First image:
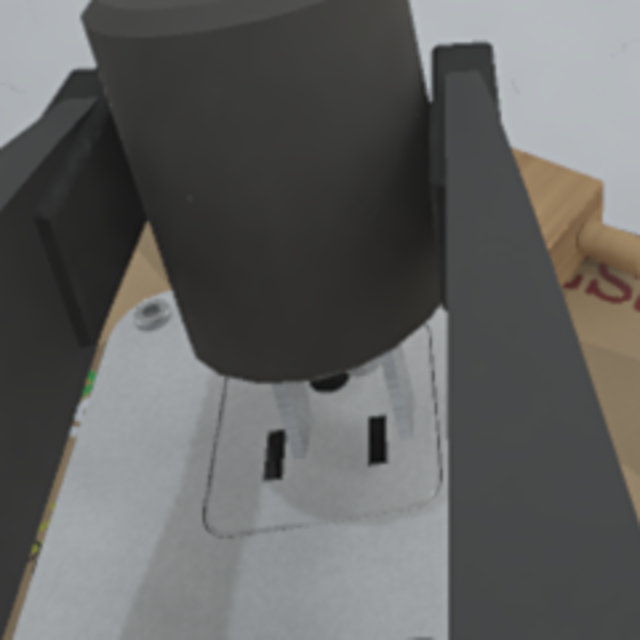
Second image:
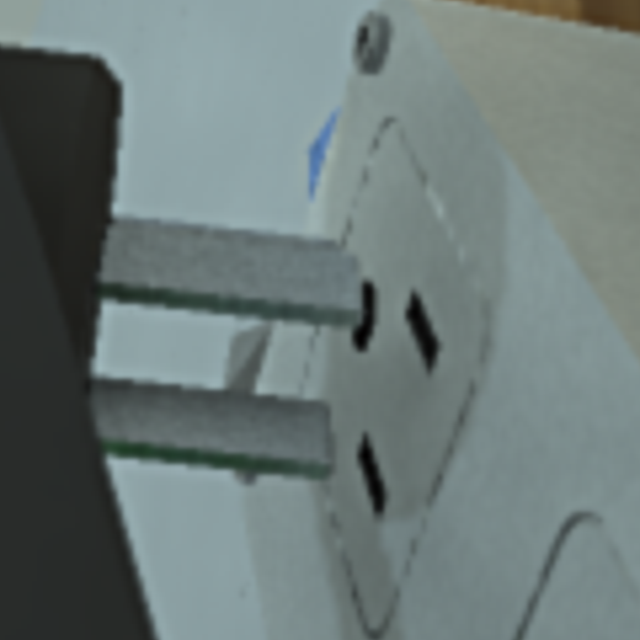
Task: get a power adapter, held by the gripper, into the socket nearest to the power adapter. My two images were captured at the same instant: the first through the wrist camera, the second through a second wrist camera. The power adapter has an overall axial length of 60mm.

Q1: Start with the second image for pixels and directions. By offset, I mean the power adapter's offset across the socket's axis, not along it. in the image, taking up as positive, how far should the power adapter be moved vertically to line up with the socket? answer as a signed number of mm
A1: -2.4 mm
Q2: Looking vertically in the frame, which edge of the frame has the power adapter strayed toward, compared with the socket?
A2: The top edge
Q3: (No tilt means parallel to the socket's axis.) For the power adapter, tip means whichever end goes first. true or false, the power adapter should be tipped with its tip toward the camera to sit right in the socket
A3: false
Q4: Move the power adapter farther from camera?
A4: Yes
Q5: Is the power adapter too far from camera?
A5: No
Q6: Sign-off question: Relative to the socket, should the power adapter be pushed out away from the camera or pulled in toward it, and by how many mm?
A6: Out away from the camera, 4.7 mm
